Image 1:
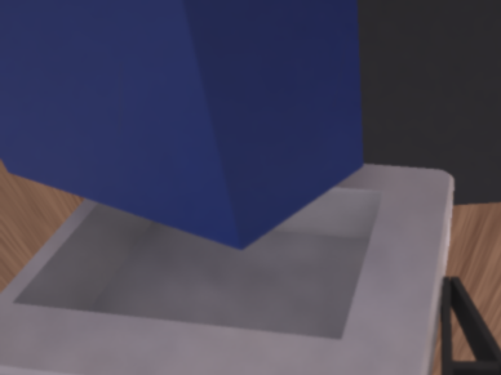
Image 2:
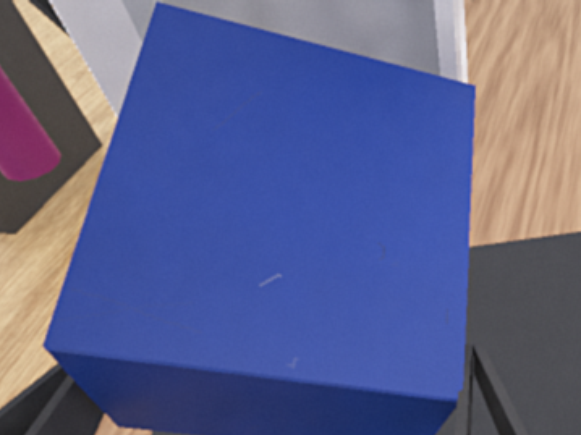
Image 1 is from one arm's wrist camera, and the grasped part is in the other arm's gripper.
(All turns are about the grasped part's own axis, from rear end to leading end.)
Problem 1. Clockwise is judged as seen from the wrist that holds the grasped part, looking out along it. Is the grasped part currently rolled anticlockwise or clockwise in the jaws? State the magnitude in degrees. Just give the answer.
Clockwise, 18°

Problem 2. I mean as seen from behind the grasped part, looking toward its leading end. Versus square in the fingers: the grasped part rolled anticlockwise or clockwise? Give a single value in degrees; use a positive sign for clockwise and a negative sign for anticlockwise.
18

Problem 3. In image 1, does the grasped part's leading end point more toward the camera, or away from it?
Away

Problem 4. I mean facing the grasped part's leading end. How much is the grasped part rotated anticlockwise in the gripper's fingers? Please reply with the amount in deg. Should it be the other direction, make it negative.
18

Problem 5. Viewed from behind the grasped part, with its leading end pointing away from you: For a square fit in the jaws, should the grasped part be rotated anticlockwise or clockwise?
Anticlockwise

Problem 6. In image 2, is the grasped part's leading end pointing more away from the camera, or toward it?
Away
